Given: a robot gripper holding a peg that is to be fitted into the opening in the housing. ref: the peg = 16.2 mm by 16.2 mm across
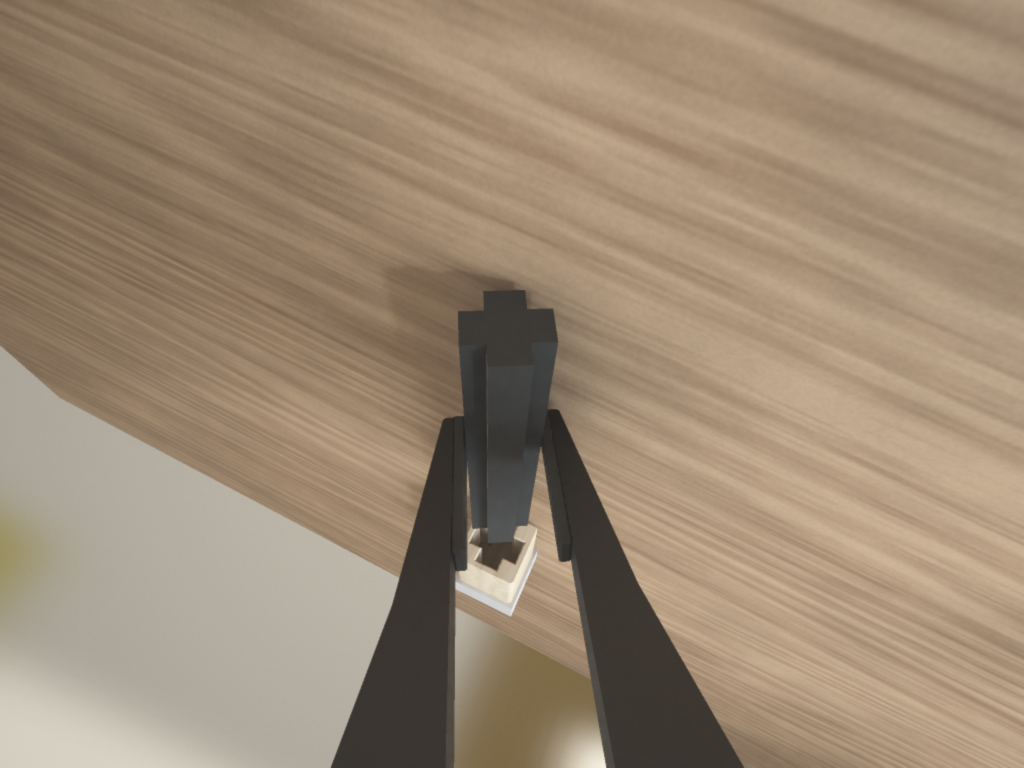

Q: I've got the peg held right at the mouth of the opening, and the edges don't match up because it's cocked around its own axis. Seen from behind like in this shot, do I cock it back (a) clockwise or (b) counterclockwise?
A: a
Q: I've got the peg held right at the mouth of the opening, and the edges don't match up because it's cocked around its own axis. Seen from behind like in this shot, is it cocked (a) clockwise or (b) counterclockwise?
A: b
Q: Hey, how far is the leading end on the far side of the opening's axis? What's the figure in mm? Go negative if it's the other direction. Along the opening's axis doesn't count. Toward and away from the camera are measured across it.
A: 1
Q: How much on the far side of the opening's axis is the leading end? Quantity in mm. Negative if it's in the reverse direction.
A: 1
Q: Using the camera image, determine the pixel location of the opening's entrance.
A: [497, 542]
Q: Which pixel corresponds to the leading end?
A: [499, 515]
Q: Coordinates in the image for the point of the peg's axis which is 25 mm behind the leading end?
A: [500, 480]
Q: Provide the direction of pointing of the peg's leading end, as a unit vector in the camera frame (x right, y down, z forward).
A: [-0.03, 0.56, 0.83]
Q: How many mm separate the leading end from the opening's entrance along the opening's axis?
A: 22 mm
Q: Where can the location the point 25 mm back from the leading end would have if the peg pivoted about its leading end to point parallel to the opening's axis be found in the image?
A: [500, 480]
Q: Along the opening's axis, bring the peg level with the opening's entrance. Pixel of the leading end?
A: [498, 539]
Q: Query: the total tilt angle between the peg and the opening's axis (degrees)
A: 0.0
